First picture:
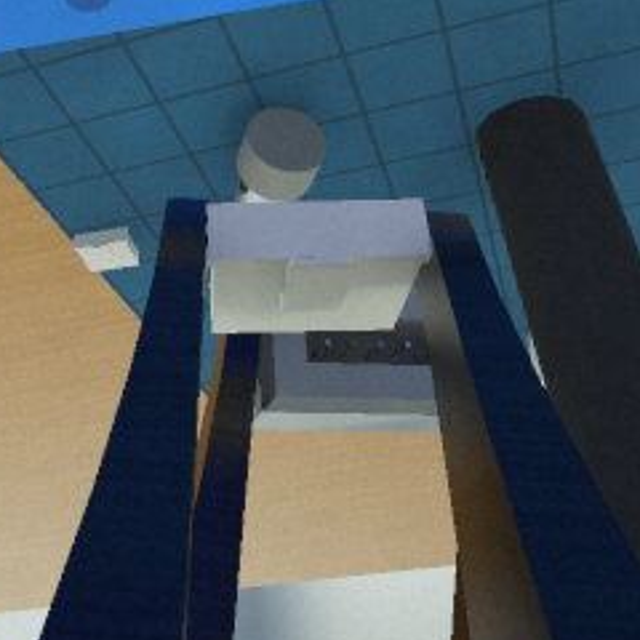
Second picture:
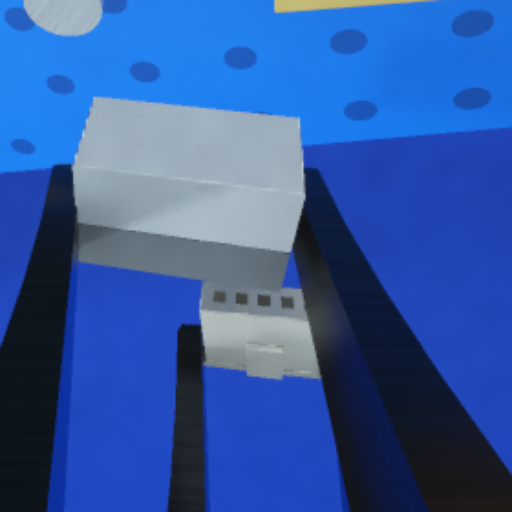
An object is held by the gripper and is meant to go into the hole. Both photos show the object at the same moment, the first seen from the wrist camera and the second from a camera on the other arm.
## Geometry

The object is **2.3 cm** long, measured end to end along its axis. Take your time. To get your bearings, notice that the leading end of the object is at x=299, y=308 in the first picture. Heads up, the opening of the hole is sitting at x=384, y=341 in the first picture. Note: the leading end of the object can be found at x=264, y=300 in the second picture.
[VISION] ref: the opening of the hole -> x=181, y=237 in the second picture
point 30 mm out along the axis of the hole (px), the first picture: x=458, y=273
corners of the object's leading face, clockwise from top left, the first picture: x=209, y=287, x=384, y=283, x=392, y=330, x=211, y=333
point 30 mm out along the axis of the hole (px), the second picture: x=173, y=328
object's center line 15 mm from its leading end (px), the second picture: x=264, y=337
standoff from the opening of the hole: 15.0 mm
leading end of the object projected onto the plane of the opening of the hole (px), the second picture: x=276, y=251
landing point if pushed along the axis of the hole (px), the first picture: x=276, y=339
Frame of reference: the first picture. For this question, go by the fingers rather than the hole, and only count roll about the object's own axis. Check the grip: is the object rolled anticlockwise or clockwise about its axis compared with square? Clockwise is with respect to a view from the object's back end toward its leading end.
anticlockwise
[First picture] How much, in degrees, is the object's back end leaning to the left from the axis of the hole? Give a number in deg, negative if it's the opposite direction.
8
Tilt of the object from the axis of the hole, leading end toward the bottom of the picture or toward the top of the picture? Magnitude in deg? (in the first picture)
5 degrees down
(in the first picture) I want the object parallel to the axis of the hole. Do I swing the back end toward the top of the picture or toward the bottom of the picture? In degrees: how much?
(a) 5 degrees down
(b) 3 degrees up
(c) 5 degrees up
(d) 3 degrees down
a
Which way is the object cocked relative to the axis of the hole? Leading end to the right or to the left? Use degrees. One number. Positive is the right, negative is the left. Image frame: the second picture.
-7
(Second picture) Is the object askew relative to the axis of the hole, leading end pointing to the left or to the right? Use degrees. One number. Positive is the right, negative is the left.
-7
